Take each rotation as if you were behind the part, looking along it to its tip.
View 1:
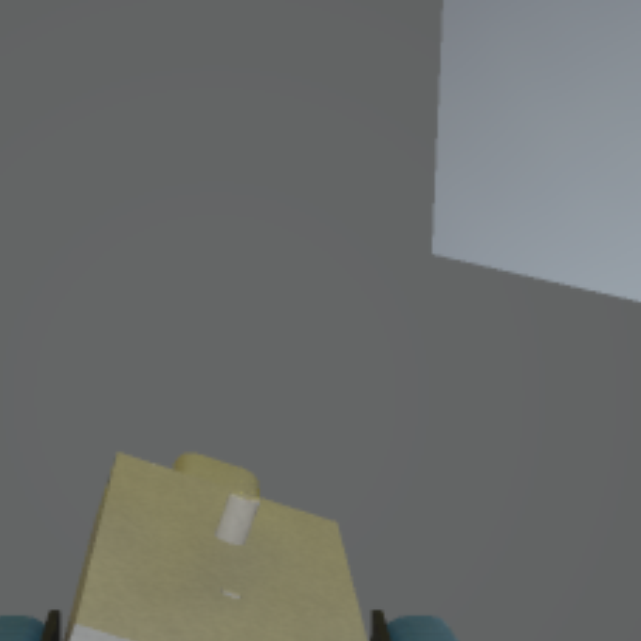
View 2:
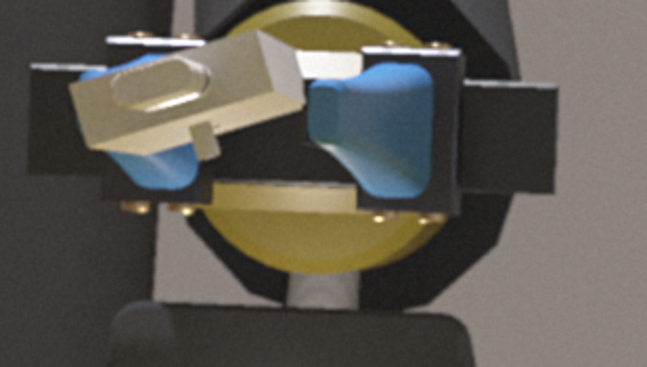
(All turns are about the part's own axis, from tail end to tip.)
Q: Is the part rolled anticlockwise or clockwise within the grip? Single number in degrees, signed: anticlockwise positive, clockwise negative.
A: -19

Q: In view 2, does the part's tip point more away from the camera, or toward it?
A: toward
